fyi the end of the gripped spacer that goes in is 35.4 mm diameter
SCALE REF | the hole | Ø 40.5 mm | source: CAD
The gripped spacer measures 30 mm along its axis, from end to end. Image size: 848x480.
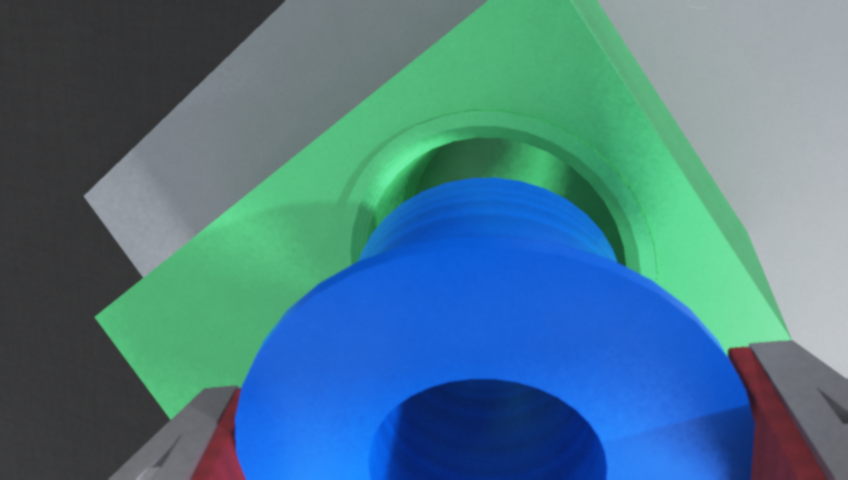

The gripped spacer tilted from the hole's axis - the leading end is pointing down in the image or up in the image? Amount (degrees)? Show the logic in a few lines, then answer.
Leading end at (485, 300)
20 mm back along its center line: (485, 402)
If it were straight, that would be at (441, 373)
The difference has a component of 25.0 px down in the image
At about 8.22 px/mm, that's 25.0 / 8.22 = 3.0 mm
Its tail end leans asin(3.0 / 20) = 9° that way, so its leading end points up in the image
Answer: up, 9°

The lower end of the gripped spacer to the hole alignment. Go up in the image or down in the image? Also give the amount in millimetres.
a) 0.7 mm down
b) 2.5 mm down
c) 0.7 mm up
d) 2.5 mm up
a

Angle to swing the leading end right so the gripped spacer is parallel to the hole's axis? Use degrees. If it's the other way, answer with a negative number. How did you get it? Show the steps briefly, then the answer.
Leading end at (485, 300)
20 mm back along its center line: (485, 402)
If it were straight, that would be at (441, 373)
The difference has a component of 43.7 px right
At about 9.22 px/mm, that's 43.7 / 9.22 = 4.7 mm
Its tail end leans asin(4.7 / 20) = 14° that way, so its leading end points left
Answer: 14

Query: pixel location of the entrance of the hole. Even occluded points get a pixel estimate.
(485, 273)

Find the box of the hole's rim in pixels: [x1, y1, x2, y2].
[362, 140, 624, 392]

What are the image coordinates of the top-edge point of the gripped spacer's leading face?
(490, 177)

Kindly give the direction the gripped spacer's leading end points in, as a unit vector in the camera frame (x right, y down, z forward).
[0.09, -0.46, 0.88]

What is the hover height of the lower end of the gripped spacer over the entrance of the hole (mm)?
11.3 mm

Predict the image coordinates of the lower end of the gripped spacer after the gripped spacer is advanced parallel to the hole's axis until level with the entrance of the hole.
(503, 271)
